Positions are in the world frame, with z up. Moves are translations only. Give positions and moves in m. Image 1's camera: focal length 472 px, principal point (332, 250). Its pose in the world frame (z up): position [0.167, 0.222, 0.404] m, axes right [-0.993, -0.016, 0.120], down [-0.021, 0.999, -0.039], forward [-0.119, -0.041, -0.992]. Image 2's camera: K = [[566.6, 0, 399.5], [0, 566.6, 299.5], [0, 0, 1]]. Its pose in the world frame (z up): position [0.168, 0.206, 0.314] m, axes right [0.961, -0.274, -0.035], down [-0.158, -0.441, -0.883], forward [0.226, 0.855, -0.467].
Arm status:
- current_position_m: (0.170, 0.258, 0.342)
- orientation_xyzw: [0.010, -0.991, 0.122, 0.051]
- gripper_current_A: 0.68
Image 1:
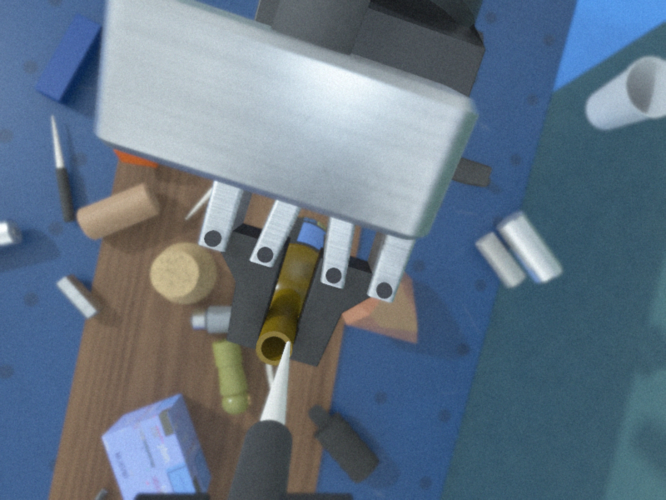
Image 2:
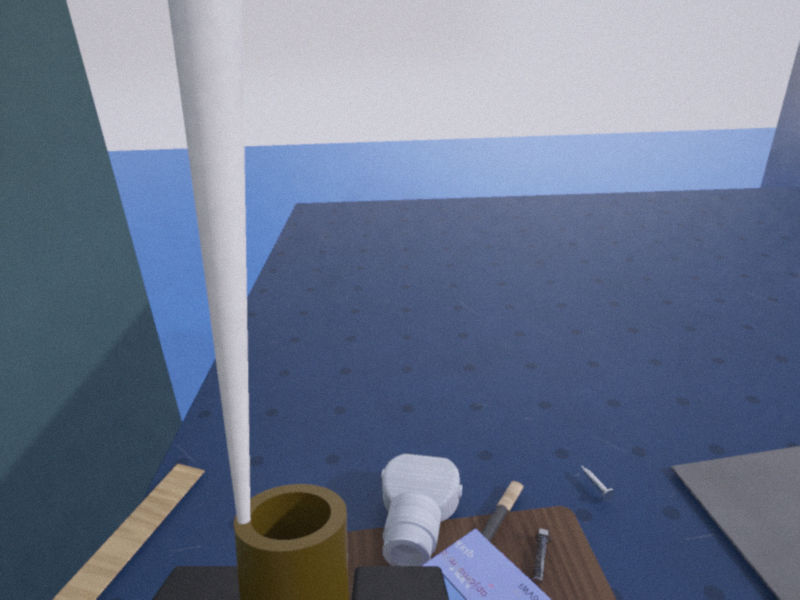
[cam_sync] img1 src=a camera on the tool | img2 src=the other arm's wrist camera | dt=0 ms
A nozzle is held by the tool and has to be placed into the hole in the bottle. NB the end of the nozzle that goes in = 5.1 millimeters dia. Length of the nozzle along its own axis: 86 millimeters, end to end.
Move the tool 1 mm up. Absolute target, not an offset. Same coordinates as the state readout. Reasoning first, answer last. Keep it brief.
Now at (0.170, 0.258, 0.342)
Move by (0.000, 0.000, 0.001)
x: 0.170 + 0.000 = 0.170
y: 0.258 + 0.000 = 0.258
z: 0.342 + 0.001 = 0.343
Final answer: (0.170, 0.258, 0.343)

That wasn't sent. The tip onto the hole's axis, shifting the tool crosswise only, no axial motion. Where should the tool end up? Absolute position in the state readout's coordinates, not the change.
(0.174, 0.260, 0.341)
